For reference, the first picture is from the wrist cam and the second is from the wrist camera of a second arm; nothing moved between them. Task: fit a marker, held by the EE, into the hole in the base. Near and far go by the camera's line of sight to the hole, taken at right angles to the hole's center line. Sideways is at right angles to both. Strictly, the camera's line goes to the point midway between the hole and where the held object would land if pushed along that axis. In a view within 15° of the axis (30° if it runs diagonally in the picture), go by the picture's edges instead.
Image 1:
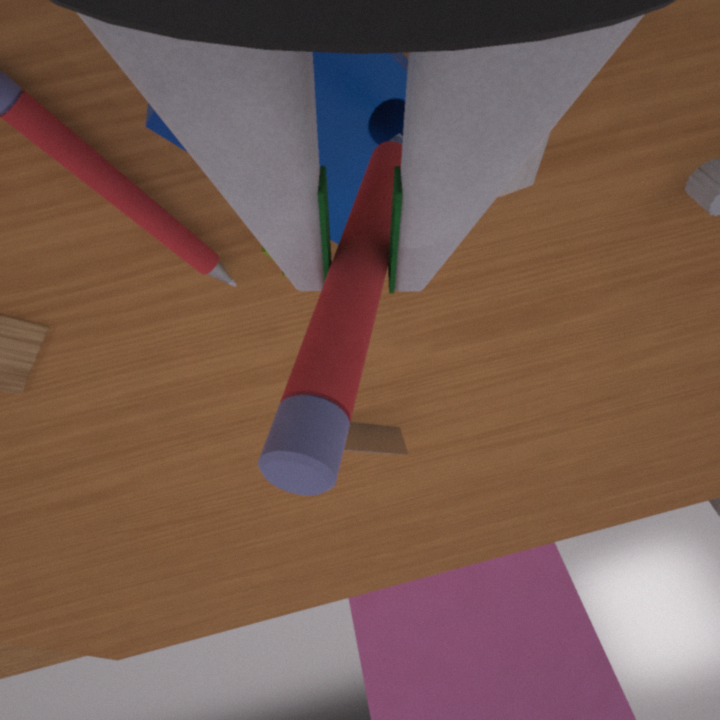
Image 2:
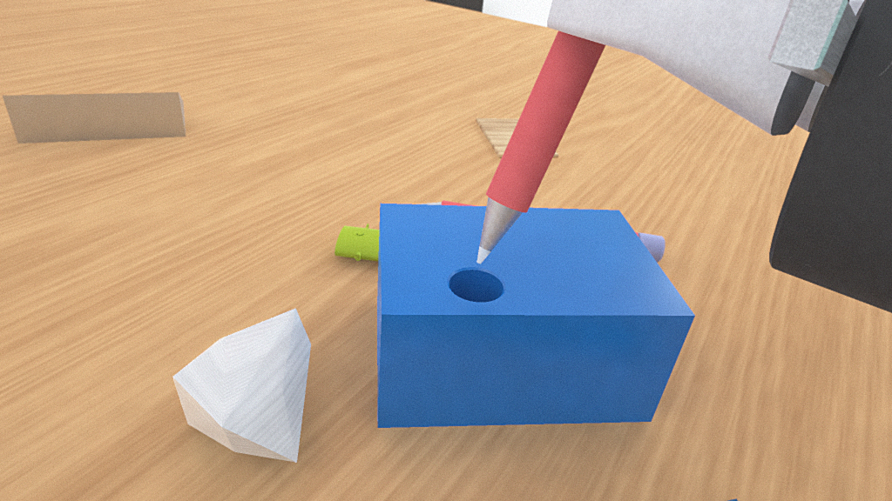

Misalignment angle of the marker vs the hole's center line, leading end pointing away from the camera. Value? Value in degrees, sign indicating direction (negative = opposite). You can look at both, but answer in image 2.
-17
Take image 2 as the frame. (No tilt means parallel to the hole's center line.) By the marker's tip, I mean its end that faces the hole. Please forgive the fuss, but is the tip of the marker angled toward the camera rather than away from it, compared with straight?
Yes
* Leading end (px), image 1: (399, 135)
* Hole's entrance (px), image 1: (392, 124)
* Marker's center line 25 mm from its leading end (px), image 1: (388, 172)
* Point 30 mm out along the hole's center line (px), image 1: (418, 172)
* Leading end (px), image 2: (478, 262)
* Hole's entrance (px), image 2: (476, 283)
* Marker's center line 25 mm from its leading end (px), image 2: (515, 181)
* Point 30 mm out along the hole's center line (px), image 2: (489, 191)
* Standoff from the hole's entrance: 7.6 mm
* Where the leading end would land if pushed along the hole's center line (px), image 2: (475, 284)
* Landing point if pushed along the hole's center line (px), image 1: (393, 124)
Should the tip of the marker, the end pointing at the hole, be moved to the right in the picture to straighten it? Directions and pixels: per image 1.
No
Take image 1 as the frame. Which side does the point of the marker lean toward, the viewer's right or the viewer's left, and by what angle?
The viewer's right, 18°
